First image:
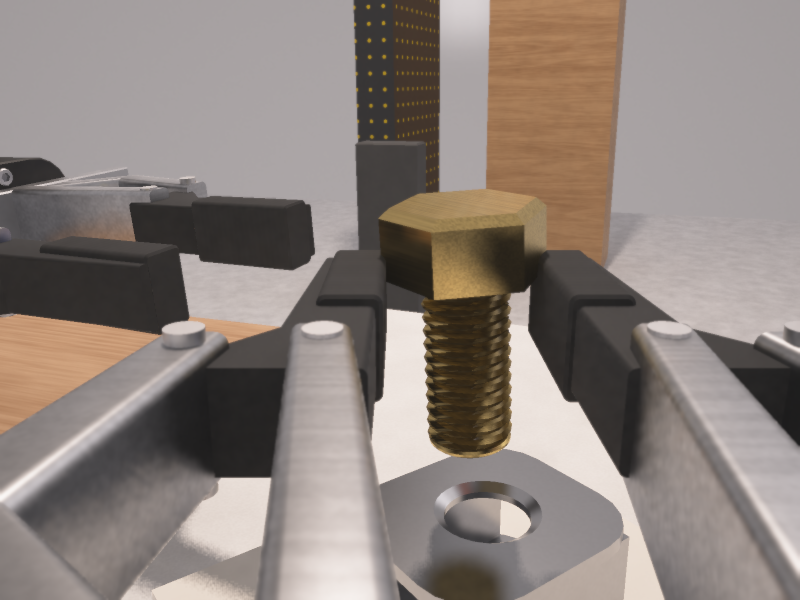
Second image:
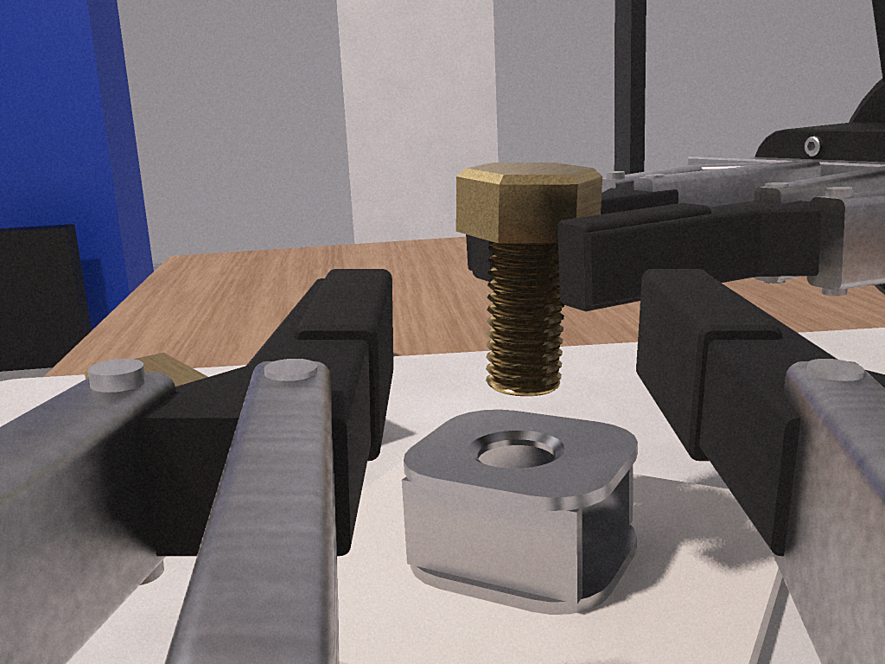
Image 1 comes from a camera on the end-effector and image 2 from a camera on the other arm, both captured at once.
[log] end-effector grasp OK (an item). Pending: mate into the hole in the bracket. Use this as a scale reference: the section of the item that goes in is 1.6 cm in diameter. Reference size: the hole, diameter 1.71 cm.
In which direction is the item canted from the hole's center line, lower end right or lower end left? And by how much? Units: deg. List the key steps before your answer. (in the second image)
Lower end at (523, 384)
30 mm back along its center line: (527, 243)
If it were straight, that would be at (519, 242)
The difference has a component of 7.9 px right
At about 5.0 px/mm, that's 7.9 / 5.0 = 1.6 mm
Its top leans asin(1.6 / 30) = 3° that way, so its lower end points left
Answer: left, 3 degrees

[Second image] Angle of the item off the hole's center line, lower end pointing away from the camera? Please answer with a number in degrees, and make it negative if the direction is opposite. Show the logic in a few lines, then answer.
Lower end at (523, 384)
30 mm back along its center line: (527, 243)
If it were straight, that would be at (519, 242)
The difference has a component of 0.5 px toward the camera
At about 0.85 px/mm, that's 0.5 / 0.85 = 0.6 mm
Its top leans asin(0.6 / 30) = 1° that way, so its lower end points away from the camera
Answer: +1

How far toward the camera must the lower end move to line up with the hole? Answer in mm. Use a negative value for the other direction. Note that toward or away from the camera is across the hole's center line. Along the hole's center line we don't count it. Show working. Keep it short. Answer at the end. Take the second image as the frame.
The second image: lower end at (523, 384), hole at (516, 448)
The first image: lower end at (469, 437), hole at (487, 509)
Let g be the gap along the axis, d the offset away from the second image's camera, and s the offset to the right in the second image
s ≈ 1.9 mm
In the second image it looks 13.3 mm out along the axis: 0.92 g + 0.39 d = 13.3
In the first image it looks -3.6 mm across the axis (right is positive): 0.92 d - 0.39 s = -3.6
Solving: g = 15.8 mm, d = -3.1 mm
Answer: -3.1
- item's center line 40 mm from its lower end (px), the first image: (463, 231)
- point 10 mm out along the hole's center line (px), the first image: (488, 464)
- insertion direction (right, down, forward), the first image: [0.02, 0.96, 0.29]
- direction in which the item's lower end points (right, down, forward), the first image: [0.06, 0.94, 0.33]
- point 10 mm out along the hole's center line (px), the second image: (514, 405)
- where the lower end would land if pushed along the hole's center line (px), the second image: (525, 454)
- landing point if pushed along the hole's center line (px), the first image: (468, 510)

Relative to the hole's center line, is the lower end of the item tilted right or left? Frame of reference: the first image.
right
